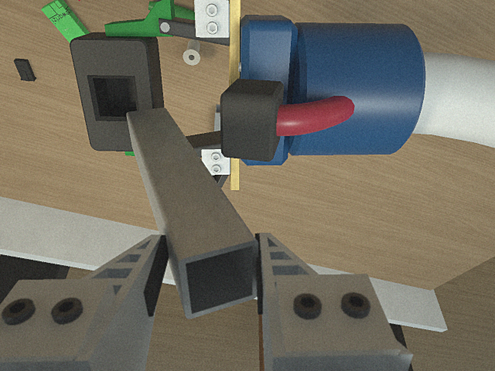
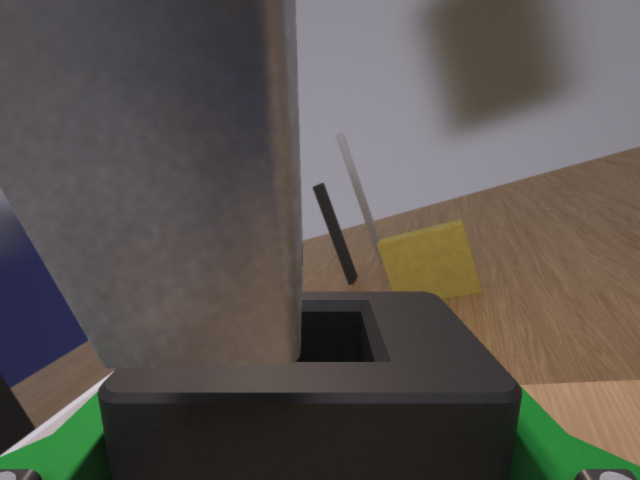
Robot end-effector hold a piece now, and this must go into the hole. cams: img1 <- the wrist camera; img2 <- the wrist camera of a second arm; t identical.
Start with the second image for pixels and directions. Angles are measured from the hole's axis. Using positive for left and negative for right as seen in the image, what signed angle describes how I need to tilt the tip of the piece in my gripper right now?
3°

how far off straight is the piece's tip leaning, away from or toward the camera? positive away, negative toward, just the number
+21°

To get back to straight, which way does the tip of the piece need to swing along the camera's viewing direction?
Toward the camera

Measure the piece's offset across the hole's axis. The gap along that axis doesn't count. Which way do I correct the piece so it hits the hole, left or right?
right

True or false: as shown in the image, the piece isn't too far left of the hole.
False

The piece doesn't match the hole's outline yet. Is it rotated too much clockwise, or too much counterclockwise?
It's rotated too much counterclockwise.

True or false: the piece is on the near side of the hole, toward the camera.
True
